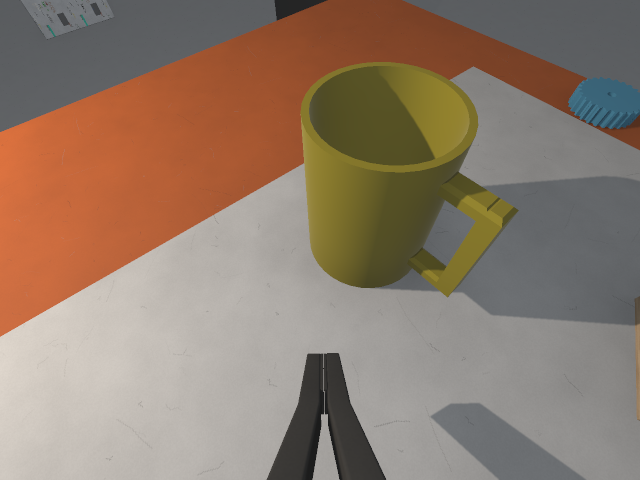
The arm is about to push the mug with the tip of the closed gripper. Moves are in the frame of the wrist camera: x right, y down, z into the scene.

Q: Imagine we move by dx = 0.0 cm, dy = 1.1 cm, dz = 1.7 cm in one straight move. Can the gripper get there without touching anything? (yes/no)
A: yes
